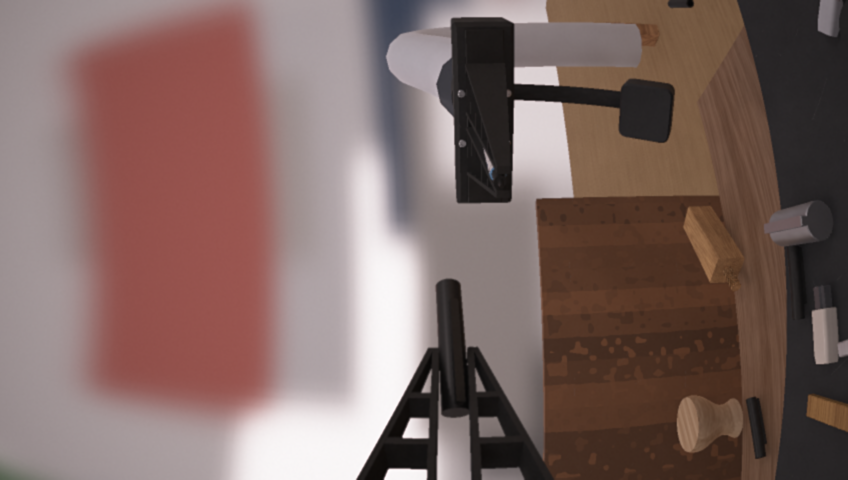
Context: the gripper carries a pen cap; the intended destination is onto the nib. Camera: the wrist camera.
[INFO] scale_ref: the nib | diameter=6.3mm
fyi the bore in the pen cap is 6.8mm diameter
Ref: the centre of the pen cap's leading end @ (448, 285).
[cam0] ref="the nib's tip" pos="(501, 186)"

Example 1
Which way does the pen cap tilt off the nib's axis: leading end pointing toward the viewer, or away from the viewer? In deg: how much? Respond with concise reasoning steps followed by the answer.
If it were straight, the pen cap would be seen about 36° from end-on
It's seen about 55° from end-on
Its back end leans 55 - 36 = 19° away from the viewer, so its leading end points toward the viewer
Final answer: Toward, 19°

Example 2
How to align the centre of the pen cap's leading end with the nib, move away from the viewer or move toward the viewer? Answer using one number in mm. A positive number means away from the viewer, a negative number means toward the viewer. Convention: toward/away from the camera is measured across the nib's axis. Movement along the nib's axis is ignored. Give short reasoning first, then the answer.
Leading end at (448, 285), nib at (501, 186)
Gap along the axis ≈ 41.3 mm
Pushed straight on, it lands at (447, 233)
Its miss has a component of 39.8 px away from the viewer
Scale that way ≈ 1.99 px/mm
Offset = 39.8 / 1.99 = 20.0 mm
Final answer: -20.0

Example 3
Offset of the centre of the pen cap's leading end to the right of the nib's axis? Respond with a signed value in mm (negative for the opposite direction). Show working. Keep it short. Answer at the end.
Leading end at (448, 285), nib at (501, 186)
Gap along the axis ≈ 41.3 mm
Pushed straight on, it lands at (447, 233)
Its miss has a component of 59.4 px to the left
Scale that way ≈ 2.23 px/mm
Offset = 59.4 / 2.23 = 26.6 mm
Final answer: -26.6
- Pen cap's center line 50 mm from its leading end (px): (455, 407)
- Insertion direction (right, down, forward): [0.04, -0.50, 0.86]
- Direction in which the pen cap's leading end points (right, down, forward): [-0.02, -0.76, 0.65]
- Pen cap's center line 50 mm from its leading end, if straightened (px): (448, 380)
